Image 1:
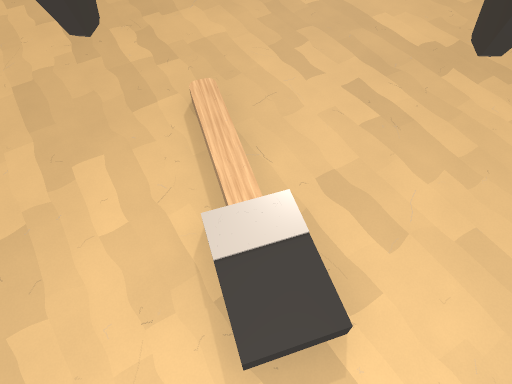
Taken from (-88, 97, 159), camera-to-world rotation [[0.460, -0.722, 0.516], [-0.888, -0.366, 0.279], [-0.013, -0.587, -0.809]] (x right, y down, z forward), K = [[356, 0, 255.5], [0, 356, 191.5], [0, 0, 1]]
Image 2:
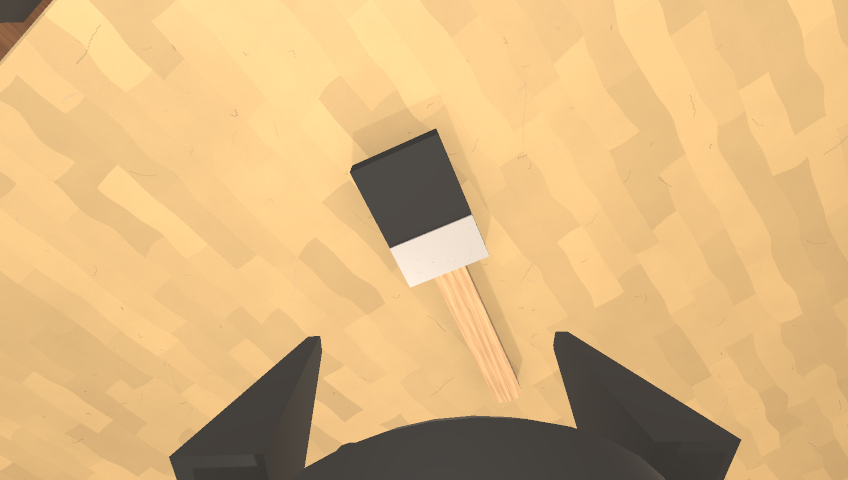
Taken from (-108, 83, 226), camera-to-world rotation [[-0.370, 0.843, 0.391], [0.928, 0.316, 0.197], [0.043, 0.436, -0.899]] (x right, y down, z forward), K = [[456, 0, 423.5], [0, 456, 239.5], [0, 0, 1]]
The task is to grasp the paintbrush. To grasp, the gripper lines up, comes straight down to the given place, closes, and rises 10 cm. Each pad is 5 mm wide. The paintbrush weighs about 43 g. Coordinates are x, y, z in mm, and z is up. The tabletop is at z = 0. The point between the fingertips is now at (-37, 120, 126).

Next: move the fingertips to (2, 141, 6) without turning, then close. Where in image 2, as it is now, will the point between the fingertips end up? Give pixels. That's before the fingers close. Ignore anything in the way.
(431, 266)

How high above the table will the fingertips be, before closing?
6 mm

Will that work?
Yes
